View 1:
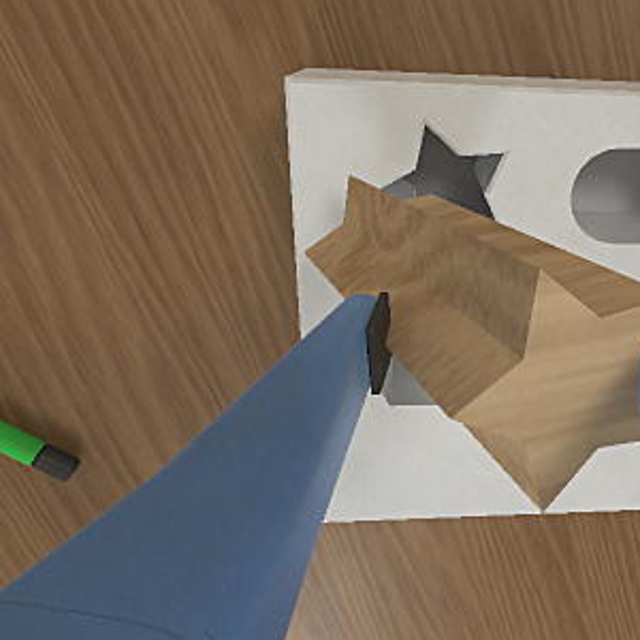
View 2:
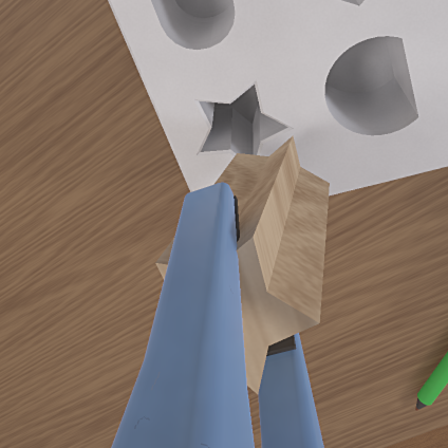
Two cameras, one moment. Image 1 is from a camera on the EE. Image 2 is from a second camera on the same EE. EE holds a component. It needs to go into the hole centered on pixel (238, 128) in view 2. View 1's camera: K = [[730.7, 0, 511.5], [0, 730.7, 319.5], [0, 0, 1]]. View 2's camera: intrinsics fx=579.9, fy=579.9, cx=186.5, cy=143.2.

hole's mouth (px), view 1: [446, 193]
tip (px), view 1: [378, 243]
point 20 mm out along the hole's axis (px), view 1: [450, 211]
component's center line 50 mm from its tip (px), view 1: [452, 297]
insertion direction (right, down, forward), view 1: [-0.13, -0.37, 0.92]
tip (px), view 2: [278, 182]
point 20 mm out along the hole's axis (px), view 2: [238, 155]
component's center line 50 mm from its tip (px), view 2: [258, 233]
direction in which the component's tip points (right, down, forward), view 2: [0.25, -0.21, 0.94]
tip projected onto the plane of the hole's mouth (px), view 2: [276, 160]
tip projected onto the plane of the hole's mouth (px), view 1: [380, 226]

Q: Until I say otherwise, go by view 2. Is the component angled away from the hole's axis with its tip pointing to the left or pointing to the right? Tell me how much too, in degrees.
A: right, 8 degrees

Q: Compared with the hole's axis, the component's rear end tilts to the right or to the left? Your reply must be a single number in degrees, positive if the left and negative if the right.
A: 8

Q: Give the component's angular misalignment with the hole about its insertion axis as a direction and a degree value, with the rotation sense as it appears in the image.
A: anticlockwise 3 deg

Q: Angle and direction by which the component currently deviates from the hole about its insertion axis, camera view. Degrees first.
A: 3° counterclockwise

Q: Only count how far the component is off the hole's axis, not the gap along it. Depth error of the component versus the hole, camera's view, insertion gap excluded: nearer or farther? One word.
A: farther

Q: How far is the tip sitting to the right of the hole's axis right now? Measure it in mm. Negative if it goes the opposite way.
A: 13.3

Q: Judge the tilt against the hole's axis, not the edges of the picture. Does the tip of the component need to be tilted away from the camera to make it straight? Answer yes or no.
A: no

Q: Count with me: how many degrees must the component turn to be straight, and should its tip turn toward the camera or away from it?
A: 16 degrees, toward the camera.

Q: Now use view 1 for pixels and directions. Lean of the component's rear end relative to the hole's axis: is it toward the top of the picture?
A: yes

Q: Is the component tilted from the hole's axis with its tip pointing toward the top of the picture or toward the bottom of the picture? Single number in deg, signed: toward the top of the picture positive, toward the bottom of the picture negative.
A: -3
